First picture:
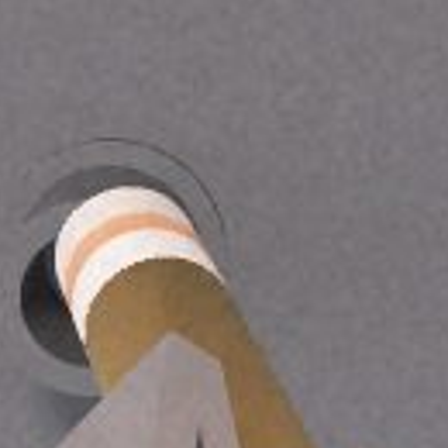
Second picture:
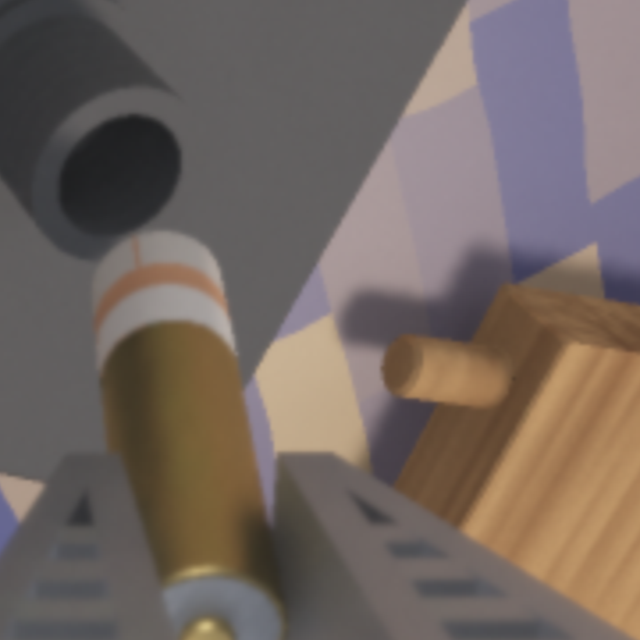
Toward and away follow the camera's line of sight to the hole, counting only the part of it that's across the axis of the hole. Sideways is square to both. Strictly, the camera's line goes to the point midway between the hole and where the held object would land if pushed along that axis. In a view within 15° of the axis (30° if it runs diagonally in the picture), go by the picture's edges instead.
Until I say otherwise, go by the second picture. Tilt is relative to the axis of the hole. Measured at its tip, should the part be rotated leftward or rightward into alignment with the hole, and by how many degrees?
Leftward, 15°
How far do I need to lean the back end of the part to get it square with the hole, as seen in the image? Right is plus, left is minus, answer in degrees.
15°
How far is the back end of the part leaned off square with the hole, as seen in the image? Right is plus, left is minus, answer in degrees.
-15°
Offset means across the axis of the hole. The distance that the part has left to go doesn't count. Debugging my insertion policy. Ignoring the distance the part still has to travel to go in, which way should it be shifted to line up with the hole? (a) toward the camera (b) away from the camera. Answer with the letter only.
a
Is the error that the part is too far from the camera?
Yes
